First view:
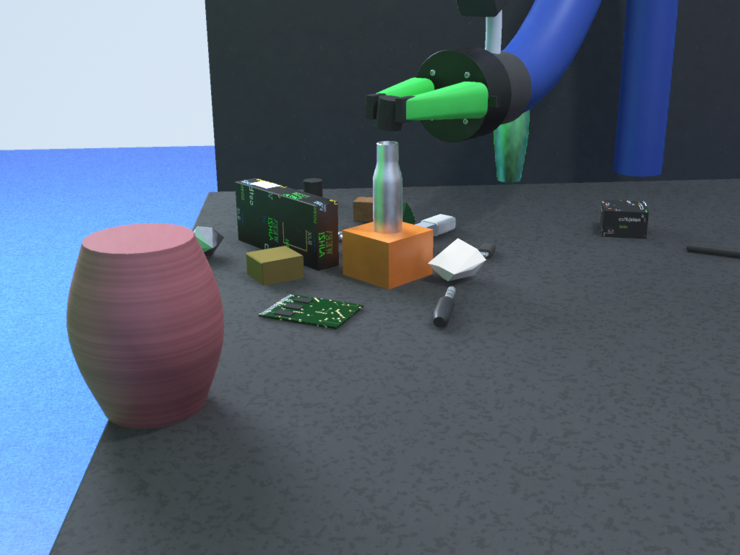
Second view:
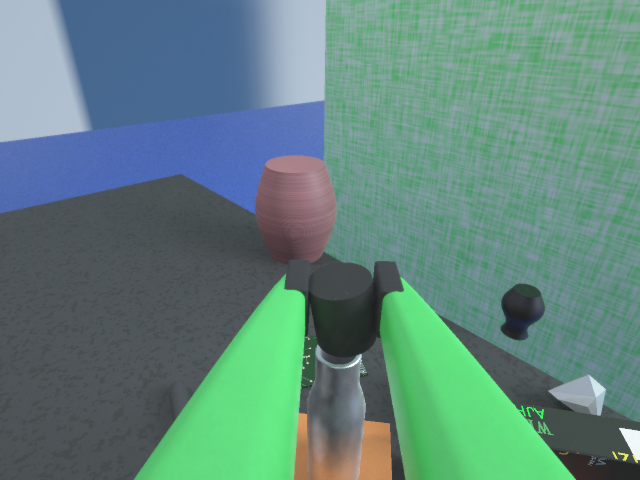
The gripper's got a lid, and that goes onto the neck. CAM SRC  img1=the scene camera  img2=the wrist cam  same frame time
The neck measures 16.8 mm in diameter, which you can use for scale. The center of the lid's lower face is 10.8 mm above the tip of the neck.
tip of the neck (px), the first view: x=387, y=142
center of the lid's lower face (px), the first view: x=388, y=127
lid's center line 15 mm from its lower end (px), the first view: x=390, y=108
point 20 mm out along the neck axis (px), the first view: x=387, y=116
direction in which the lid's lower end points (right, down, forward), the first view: [-0.11, 0.91, 0.40]
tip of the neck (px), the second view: x=338, y=350
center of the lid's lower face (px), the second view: x=346, y=335
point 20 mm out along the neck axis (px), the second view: x=340, y=306
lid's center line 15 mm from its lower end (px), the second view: x=341, y=300
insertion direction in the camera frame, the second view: [-0.01, 0.88, 0.47]
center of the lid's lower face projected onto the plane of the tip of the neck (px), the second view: x=345, y=359
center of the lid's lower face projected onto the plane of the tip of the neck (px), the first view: x=388, y=141
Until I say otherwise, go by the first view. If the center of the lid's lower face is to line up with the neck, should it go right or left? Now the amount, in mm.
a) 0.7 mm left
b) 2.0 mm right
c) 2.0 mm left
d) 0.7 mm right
a
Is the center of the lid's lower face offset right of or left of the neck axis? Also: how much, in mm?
0.7 mm right
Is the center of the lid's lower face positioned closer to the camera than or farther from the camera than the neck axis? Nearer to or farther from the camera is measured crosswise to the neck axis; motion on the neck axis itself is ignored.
farther
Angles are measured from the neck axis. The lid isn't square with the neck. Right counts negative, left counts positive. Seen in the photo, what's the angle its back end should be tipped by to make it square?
7°
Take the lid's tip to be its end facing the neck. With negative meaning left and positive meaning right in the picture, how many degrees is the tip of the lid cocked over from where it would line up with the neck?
-7°
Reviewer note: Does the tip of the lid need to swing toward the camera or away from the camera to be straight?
The tip needs to swing 4° toward the camera.
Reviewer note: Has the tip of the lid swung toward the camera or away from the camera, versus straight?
The tip has swung 4° away from the camera.
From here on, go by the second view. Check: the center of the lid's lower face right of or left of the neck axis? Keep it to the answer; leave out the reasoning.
right
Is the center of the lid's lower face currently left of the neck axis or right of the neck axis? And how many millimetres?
2.6 mm right
